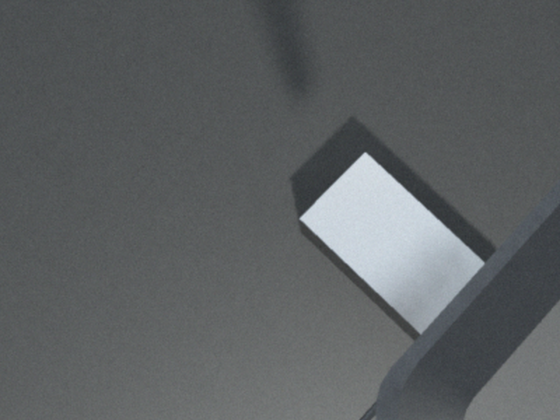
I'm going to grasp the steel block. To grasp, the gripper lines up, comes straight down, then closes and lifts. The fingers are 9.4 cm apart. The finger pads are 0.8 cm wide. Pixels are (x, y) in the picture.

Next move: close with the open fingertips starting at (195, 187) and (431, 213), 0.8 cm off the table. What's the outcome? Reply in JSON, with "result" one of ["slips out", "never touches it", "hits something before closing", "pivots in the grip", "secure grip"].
{"result": "slips out"}
